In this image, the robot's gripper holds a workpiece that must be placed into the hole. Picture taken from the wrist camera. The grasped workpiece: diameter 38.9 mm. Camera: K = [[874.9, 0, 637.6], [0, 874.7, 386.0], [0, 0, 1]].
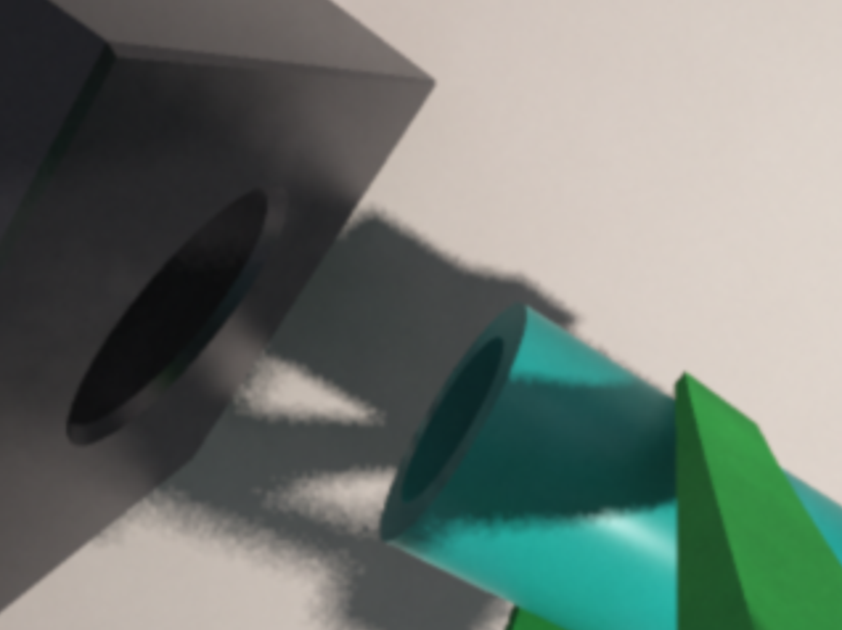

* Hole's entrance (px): (187, 314)
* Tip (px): (451, 417)
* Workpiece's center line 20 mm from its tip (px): (565, 481)
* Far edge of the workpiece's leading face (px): (428, 409)
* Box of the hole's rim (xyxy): [78, 196, 279, 433]
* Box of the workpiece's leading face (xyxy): [379, 302, 526, 541]
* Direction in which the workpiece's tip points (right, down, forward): [-0.79, -0.50, -0.36]
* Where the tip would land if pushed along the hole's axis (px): (215, 257)
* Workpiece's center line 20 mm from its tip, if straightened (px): (564, 494)
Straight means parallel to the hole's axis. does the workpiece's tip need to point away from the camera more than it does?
yes
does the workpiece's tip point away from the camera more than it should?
no
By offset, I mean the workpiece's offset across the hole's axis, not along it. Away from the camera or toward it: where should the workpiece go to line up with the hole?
Away from it
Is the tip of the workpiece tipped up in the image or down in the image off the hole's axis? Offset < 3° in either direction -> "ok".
Down
